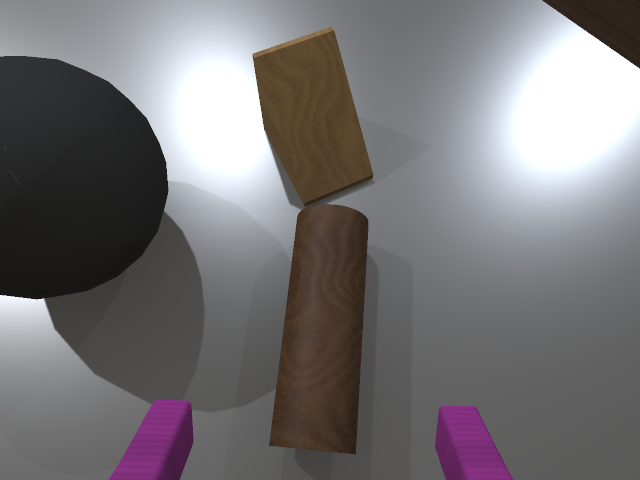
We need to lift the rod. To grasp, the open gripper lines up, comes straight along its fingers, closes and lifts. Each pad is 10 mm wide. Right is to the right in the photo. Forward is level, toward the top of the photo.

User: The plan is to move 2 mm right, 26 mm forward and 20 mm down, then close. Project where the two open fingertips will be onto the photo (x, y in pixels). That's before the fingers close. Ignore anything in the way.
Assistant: (223, 335) and (418, 339)

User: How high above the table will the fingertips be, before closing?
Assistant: 25 mm

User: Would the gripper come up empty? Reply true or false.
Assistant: true
